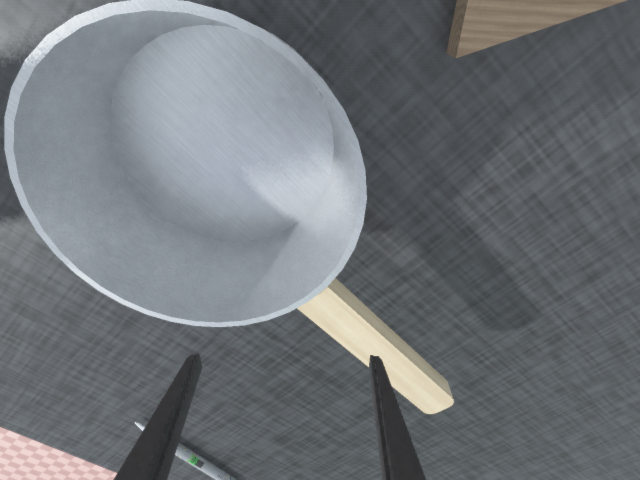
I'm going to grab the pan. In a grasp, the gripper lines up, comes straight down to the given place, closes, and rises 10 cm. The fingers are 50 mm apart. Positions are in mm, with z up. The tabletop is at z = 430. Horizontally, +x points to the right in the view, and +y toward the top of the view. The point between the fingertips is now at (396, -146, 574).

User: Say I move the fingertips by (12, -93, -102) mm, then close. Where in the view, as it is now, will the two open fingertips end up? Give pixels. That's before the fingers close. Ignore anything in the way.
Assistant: (284, 331) and (362, 331)

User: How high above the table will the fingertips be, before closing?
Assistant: 43 mm

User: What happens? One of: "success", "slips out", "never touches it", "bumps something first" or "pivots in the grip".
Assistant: bumps something first

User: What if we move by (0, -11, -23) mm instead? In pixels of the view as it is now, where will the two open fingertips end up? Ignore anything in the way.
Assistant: (223, 329) and (361, 330)

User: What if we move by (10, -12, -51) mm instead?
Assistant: (260, 282) and (378, 282)
